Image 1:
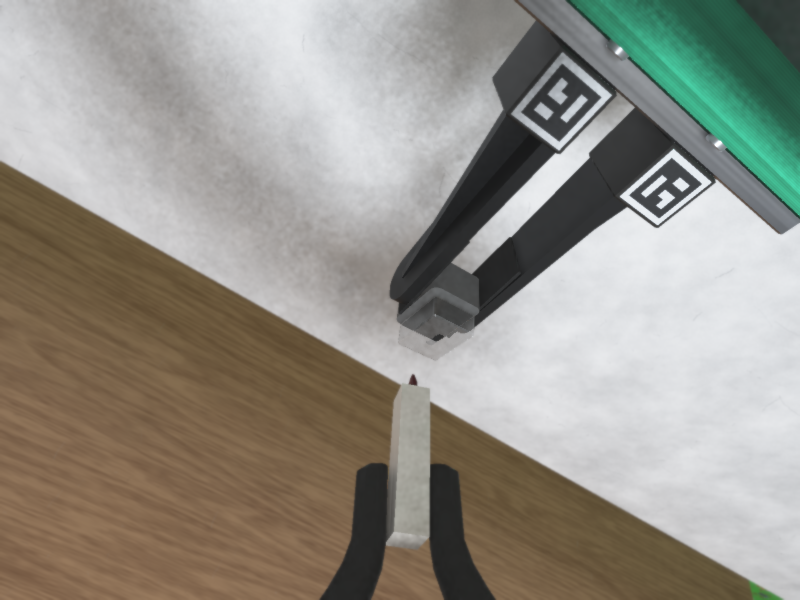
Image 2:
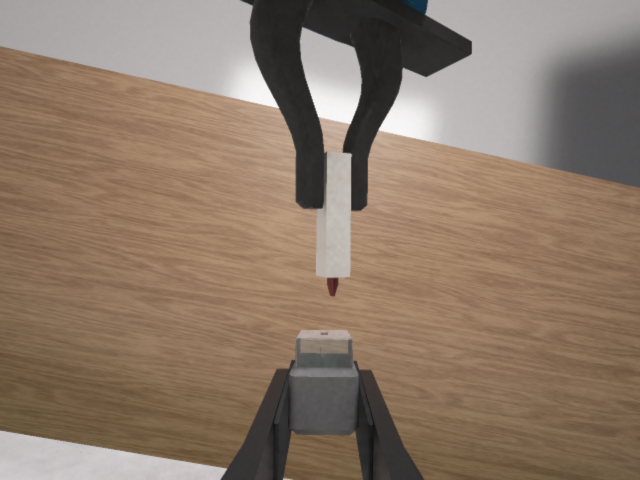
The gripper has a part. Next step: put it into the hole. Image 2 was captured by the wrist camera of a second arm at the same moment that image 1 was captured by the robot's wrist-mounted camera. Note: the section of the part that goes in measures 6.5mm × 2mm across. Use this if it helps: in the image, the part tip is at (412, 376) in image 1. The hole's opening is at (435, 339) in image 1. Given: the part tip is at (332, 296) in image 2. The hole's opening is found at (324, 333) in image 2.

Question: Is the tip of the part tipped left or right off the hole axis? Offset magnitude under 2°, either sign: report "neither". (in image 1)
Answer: left

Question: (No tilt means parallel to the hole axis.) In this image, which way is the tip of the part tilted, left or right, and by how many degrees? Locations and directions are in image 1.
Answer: Left, 3.2 degrees

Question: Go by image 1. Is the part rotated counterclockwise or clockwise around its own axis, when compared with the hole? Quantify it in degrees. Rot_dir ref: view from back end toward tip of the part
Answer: counterclockwise, 19.1°

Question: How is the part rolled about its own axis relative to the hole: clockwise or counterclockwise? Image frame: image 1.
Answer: counterclockwise

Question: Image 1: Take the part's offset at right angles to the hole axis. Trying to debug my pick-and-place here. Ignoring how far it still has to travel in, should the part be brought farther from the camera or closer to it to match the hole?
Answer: Closer

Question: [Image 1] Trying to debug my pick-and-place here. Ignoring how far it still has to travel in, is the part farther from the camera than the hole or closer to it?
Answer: Farther

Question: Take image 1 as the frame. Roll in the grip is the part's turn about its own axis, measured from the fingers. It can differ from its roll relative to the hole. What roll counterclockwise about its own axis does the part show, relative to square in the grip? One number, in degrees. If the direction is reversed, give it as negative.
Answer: -14.1

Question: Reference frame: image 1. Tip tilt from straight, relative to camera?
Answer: 5.4° away from the camera.

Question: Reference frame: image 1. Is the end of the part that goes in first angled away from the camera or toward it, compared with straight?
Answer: away

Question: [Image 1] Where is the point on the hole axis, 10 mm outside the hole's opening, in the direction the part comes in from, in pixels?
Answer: (433, 367)

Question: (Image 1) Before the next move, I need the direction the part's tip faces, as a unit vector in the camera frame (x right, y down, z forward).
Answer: [0.05, -0.71, 0.70]

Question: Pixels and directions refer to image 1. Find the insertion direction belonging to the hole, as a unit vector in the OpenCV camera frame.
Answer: [0.11, -0.77, 0.63]

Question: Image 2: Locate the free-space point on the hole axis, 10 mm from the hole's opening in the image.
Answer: (324, 299)

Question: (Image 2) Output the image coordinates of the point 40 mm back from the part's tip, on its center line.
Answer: (333, 174)

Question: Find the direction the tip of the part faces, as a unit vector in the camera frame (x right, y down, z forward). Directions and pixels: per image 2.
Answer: [-0.01, 1.00, -0.05]

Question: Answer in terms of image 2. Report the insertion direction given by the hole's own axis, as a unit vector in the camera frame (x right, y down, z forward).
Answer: [-0.01, 0.99, -0.16]

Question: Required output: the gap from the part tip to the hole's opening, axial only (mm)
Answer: 11.0 mm

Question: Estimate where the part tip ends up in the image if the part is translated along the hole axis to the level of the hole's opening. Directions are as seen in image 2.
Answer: (332, 331)

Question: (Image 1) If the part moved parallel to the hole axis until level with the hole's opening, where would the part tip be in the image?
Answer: (415, 346)

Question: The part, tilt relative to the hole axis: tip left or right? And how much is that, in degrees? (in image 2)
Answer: left, 0.3°
